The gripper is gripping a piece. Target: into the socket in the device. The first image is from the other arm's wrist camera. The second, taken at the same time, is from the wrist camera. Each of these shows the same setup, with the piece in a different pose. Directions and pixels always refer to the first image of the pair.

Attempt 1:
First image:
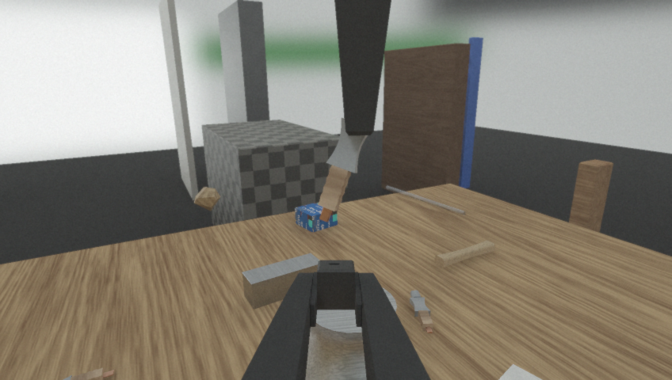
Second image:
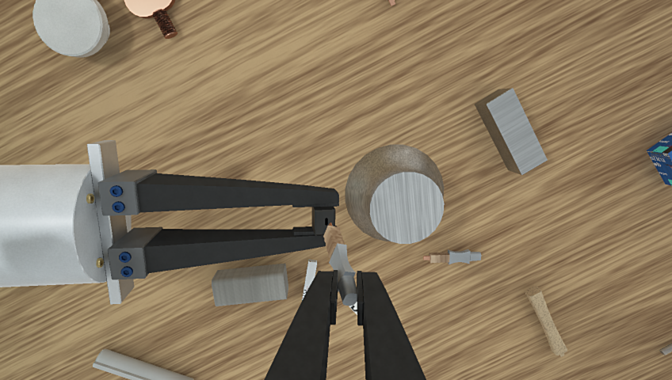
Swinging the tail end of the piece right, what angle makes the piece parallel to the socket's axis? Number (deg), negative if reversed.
-19

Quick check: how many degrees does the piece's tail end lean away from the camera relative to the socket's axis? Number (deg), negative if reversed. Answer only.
2

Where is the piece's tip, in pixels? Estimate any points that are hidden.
[323, 220]

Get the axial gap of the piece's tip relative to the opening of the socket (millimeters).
17.7 mm

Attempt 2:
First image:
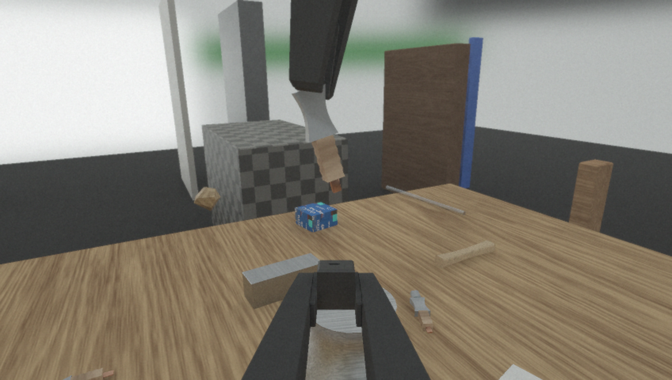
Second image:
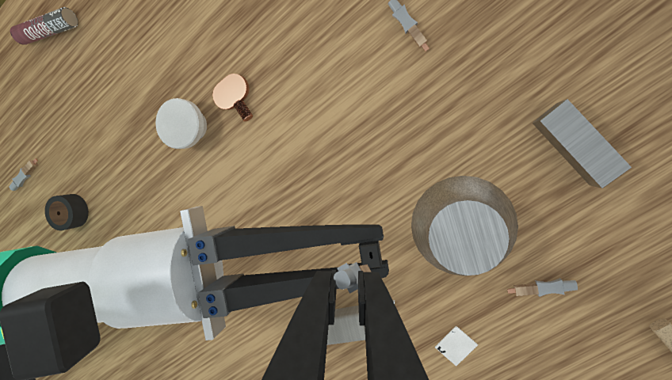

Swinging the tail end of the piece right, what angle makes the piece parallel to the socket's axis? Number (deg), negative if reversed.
15

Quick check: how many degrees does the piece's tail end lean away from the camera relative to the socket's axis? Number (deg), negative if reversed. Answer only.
-7

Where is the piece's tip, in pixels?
[337, 191]

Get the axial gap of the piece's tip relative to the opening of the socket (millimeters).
28.9 mm

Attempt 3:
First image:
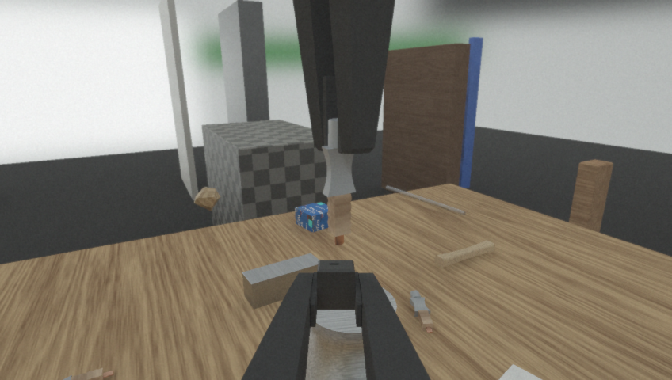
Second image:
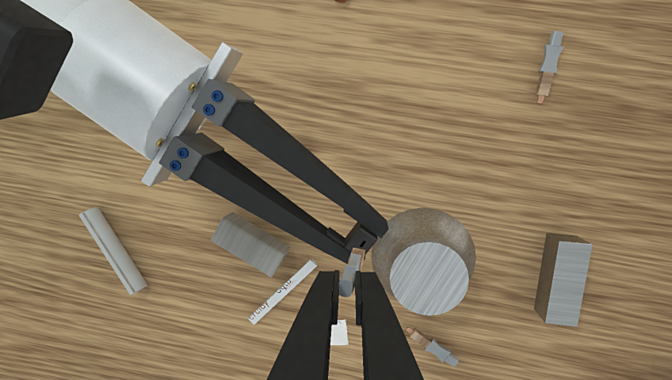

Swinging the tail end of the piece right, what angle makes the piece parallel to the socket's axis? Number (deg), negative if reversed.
0

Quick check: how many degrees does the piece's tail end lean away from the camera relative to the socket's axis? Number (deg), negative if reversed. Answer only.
-10

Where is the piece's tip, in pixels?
[339, 244]

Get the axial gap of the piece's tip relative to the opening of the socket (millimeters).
8.3 mm

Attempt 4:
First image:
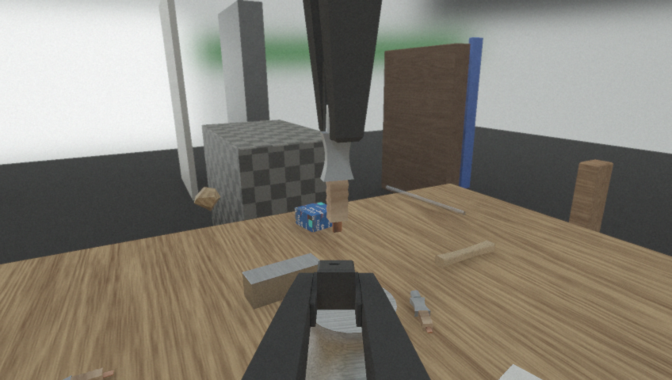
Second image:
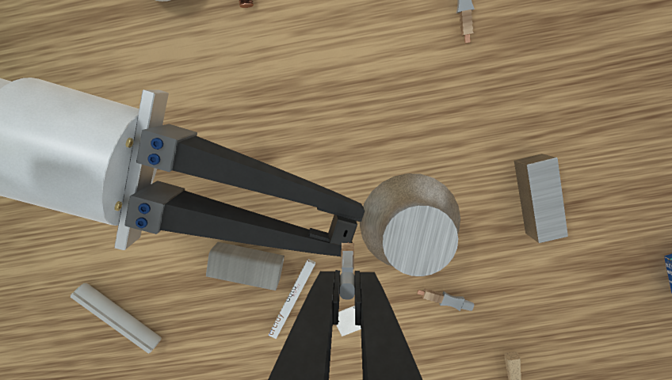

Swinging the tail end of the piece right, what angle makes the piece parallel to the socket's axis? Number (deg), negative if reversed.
0

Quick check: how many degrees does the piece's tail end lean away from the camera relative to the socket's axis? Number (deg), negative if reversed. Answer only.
-7

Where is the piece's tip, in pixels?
[337, 231]

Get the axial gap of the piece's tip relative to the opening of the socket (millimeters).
13.0 mm

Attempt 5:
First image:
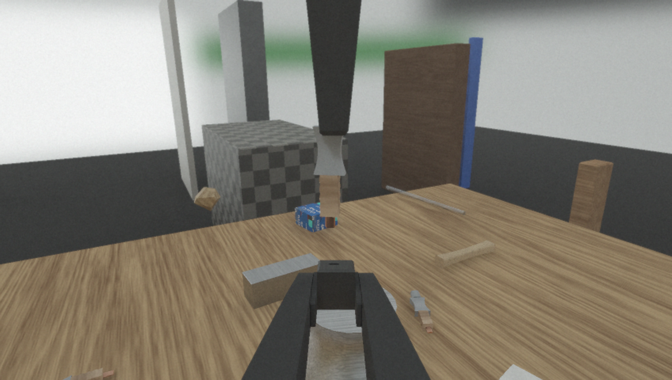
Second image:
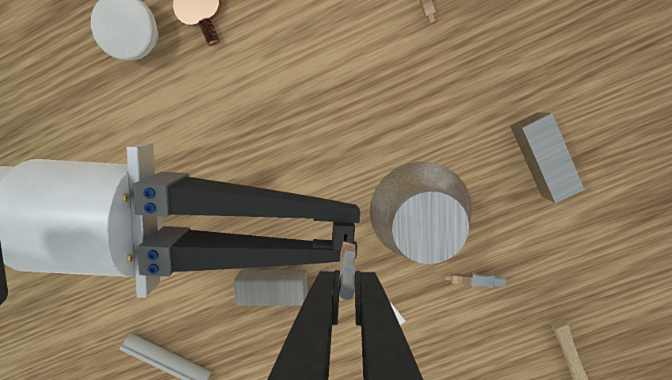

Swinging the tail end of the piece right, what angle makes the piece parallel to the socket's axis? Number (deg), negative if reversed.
0

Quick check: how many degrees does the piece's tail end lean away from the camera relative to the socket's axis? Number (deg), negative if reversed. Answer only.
-5

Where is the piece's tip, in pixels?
[330, 227]

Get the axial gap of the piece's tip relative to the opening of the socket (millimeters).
14.7 mm

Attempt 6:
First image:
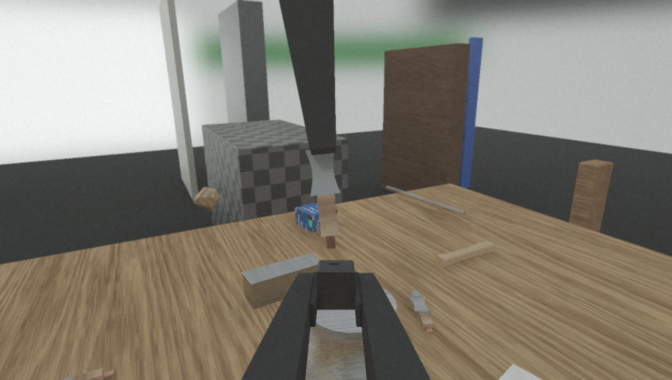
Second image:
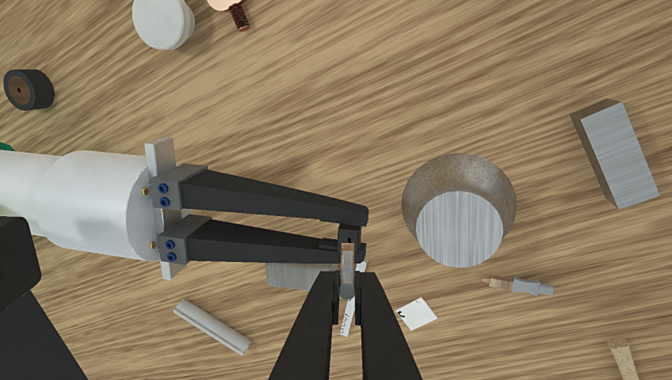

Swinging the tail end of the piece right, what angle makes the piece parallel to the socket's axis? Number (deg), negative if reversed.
6

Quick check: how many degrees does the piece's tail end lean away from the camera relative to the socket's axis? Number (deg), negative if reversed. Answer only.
7

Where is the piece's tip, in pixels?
[331, 248]

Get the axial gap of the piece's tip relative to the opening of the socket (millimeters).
6.4 mm
